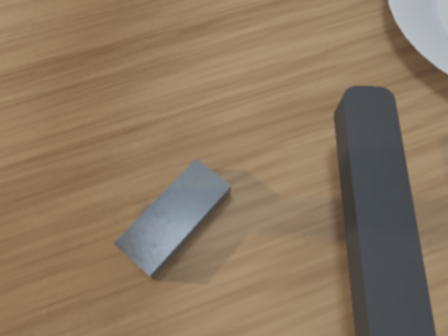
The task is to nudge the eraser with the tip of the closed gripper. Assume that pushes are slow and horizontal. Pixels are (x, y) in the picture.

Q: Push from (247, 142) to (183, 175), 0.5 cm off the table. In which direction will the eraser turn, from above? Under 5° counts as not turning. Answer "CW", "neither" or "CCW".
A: CCW

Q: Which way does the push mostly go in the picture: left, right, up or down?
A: left
